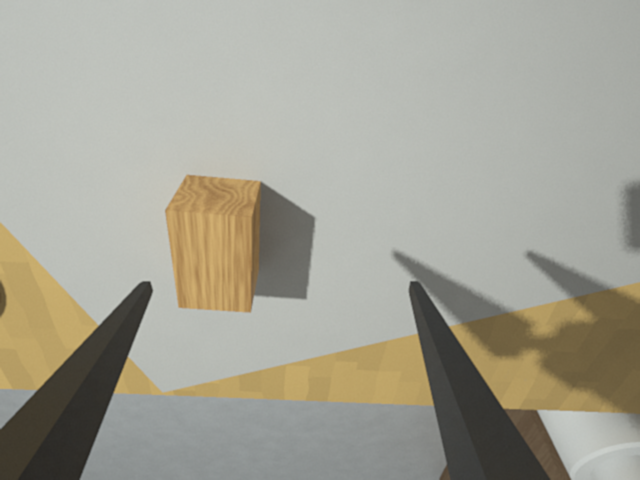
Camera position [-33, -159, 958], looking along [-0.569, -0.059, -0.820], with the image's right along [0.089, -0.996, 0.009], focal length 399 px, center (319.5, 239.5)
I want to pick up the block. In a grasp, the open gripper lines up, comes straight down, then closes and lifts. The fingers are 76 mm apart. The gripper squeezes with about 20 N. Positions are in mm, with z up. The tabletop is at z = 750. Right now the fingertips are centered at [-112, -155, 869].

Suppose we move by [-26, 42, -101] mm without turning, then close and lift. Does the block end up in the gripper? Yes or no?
Yes

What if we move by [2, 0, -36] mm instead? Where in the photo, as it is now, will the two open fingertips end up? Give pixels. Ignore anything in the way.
[184, 216] and [391, 216]

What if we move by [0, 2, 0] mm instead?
[143, 285] and [401, 285]

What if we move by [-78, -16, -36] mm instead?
[235, 359] and [392, 359]

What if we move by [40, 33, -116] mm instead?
[150, 53] and [311, 54]

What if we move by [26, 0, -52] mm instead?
[189, 136] and [397, 137]

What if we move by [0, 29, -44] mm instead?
[112, 204] and [311, 204]

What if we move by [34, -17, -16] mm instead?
[215, 159] and [484, 160]

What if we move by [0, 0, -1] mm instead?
[152, 284] and [408, 284]
